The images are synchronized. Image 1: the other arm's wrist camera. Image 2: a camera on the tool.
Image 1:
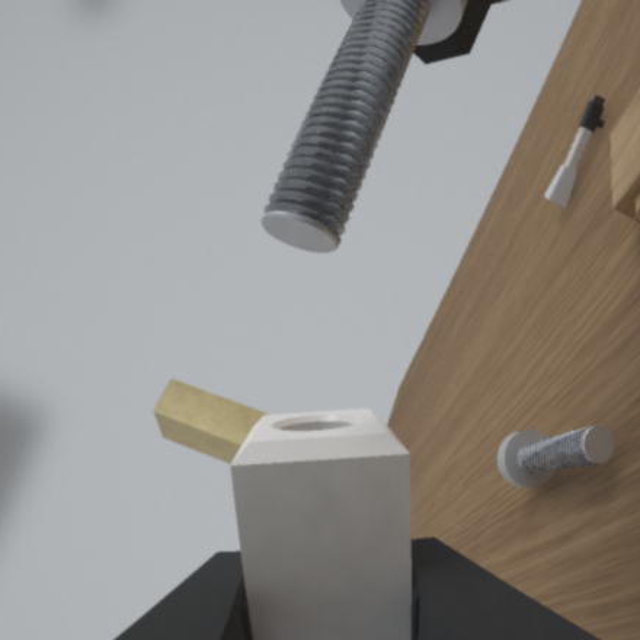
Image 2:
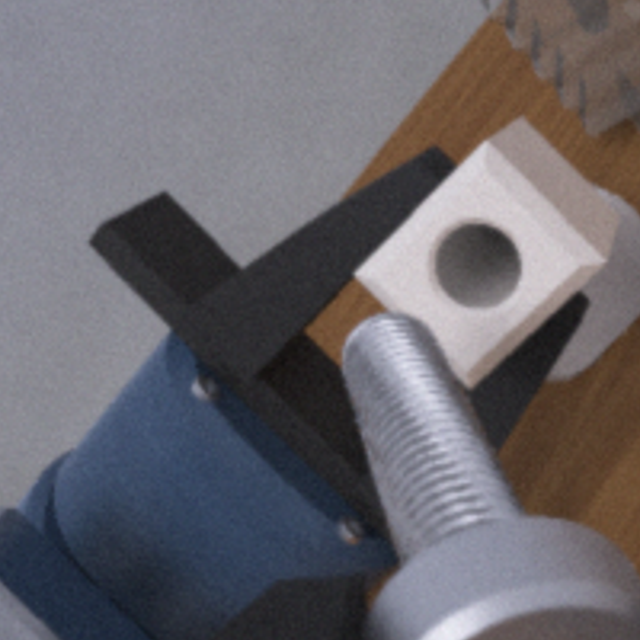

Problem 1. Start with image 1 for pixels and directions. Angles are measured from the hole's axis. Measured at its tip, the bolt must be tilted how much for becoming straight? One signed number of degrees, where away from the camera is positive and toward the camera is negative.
+11°
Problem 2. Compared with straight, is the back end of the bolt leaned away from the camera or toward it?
Away from the camera
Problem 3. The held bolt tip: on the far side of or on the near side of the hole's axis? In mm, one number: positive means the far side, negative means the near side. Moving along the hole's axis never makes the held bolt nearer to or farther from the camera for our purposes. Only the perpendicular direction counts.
-6.9
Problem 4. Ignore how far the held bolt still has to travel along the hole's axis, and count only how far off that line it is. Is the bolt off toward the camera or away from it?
toward
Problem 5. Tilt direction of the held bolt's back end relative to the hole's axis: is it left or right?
right
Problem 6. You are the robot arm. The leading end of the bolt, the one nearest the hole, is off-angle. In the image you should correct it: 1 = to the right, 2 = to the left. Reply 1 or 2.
1
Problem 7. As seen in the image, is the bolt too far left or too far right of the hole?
Too far left
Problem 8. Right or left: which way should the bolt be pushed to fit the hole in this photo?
It should be pushed to the right.
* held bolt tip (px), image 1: (298, 235)
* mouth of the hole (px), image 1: (316, 422)
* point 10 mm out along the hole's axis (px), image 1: (311, 358)
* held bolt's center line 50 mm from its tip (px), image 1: (395, 9)
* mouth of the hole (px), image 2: (476, 268)
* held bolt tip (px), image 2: (390, 356)
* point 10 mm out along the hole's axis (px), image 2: (463, 285)
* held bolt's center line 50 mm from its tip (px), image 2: (498, 622)
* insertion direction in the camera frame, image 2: [0.12, -0.31, 0.94]
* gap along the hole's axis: 27.8 mm
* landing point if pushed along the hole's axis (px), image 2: (438, 297)
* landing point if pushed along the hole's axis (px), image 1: (310, 430)
